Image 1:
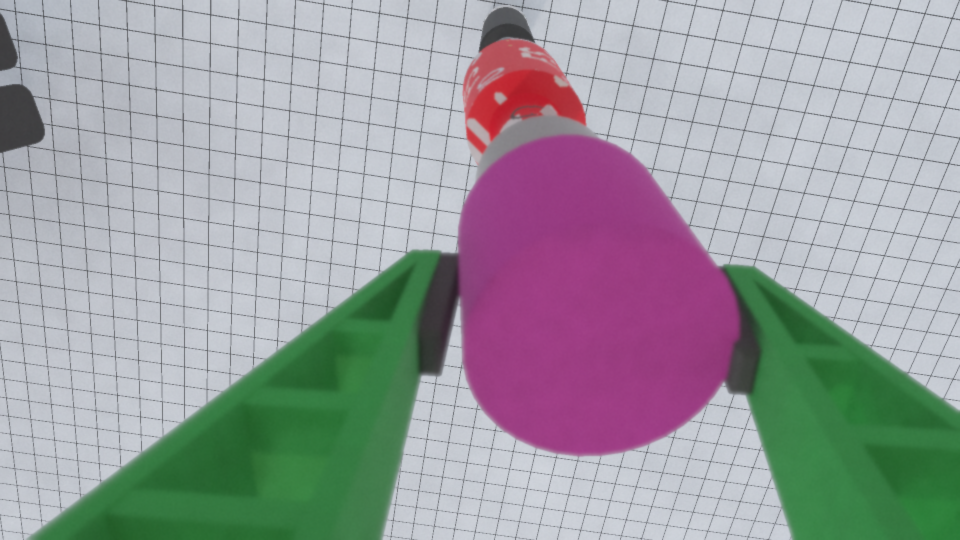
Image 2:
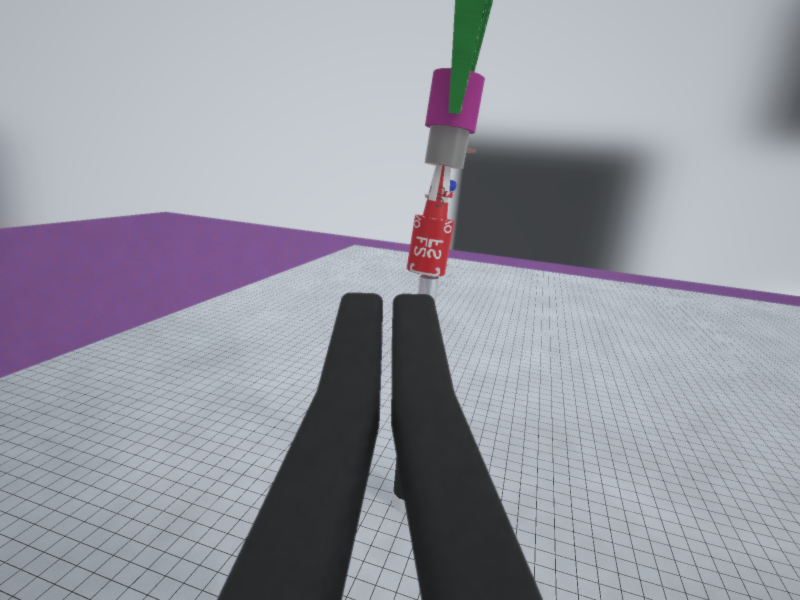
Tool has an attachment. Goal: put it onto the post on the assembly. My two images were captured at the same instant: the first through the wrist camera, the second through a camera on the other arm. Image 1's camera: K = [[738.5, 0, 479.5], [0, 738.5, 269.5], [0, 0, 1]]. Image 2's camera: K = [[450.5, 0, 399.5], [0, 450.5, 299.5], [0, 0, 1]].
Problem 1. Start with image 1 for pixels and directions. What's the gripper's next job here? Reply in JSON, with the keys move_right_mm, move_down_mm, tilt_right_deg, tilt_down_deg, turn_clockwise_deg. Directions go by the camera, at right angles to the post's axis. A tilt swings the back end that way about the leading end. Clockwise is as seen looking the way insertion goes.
{"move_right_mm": 0.0, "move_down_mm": 1.8, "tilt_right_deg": -4, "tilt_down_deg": -4, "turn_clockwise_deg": 0}
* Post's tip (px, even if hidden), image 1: (512, 98)
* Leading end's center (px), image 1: (512, 90)
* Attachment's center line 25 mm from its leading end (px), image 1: (527, 134)
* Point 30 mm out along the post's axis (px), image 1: (516, 141)
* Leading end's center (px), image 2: (425, 271)
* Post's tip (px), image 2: (429, 276)
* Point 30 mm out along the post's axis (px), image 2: (436, 205)
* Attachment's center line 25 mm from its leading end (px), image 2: (435, 213)
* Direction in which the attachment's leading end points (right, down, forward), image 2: [-0.15, 0.96, 0.24]
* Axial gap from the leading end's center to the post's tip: 1.9 mm
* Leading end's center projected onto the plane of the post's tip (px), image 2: (425, 276)
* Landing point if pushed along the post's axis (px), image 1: (512, 88)
